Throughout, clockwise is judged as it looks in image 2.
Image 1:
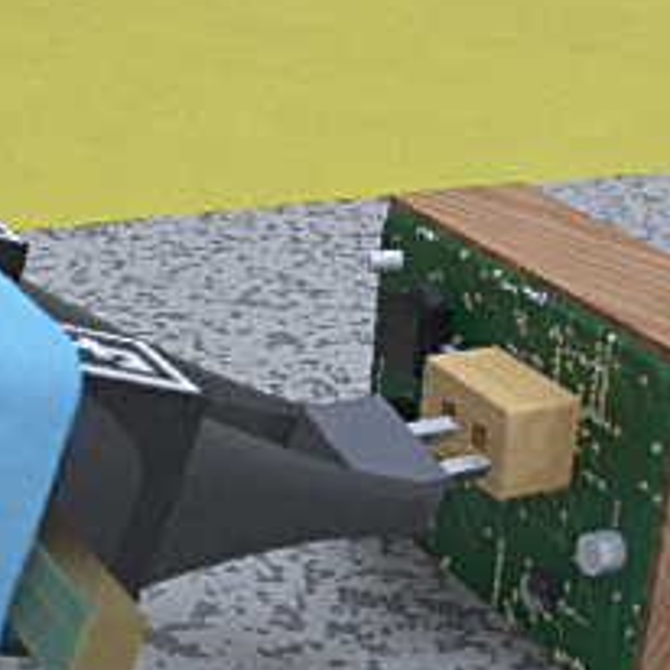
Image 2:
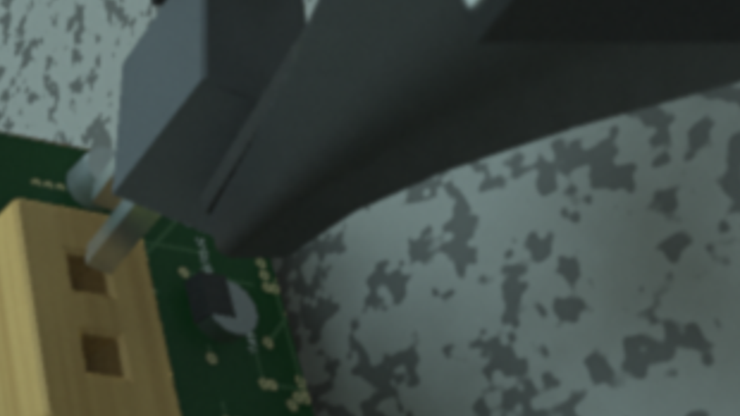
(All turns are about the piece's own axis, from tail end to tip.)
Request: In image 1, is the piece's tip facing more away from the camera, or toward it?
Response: Away
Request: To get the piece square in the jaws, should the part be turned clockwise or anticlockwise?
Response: Anticlockwise
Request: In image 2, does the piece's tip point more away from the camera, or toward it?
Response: Away
